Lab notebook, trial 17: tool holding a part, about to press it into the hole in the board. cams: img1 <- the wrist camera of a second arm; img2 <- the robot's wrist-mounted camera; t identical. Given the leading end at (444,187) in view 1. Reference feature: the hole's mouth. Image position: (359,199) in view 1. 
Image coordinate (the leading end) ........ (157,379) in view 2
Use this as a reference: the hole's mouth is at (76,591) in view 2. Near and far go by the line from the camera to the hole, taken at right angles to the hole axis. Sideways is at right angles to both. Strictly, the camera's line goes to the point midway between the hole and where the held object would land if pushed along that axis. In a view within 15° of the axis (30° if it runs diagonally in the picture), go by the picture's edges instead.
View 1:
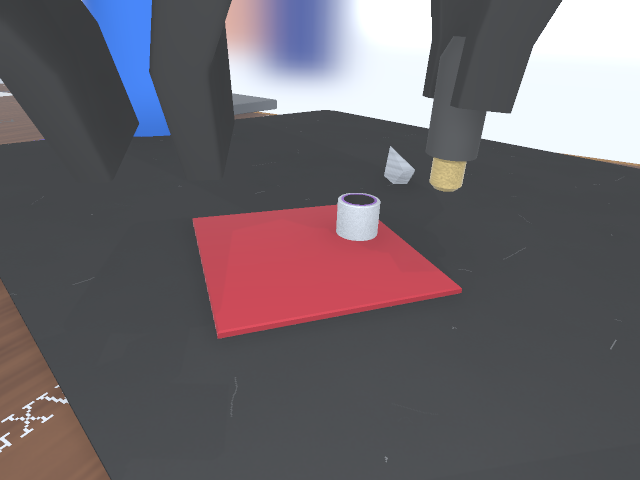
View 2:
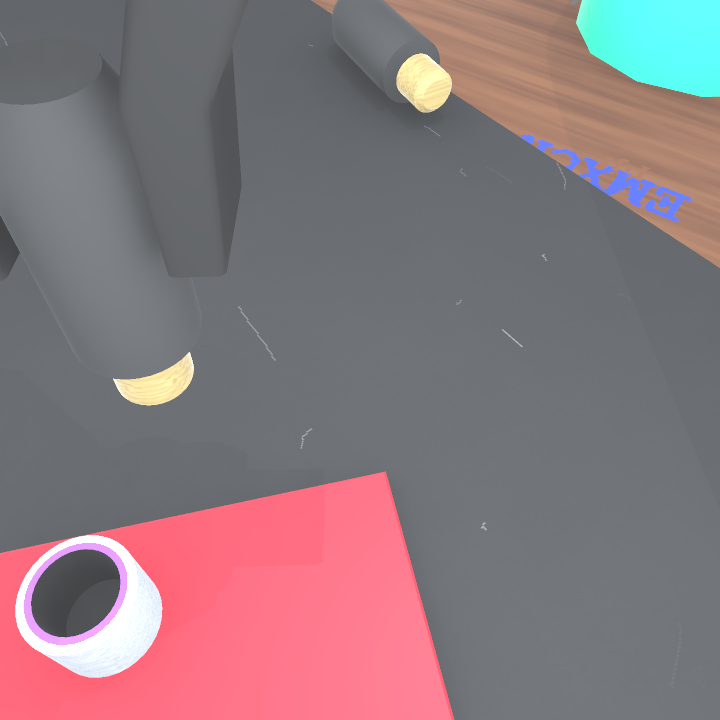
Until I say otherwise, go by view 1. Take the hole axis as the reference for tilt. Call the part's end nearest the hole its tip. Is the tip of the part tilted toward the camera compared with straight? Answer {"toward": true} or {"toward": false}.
{"toward": false}

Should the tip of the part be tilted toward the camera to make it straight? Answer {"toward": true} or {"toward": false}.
{"toward": true}

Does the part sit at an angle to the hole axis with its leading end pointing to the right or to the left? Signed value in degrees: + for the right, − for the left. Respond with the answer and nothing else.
-0.7

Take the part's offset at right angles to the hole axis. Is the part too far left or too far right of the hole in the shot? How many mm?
Right, 33.8 mm

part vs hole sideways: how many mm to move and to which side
33.8 mm, left

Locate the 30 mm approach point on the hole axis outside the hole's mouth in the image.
(364,126)

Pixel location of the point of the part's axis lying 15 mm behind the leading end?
(451,151)

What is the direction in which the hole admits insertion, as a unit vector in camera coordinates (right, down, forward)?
[-0.04, 0.91, 0.41]

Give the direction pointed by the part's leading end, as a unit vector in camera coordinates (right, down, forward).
[-0.04, 0.89, 0.45]

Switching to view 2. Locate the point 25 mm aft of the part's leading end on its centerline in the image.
(117,276)

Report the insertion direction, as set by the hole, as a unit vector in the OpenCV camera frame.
[0.01, 0.60, 0.80]

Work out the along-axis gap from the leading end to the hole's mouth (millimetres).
7.7

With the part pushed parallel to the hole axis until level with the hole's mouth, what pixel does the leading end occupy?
(168,404)

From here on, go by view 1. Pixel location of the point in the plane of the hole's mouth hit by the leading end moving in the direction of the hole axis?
(441,205)

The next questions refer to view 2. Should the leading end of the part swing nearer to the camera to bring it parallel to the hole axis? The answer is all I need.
Yes
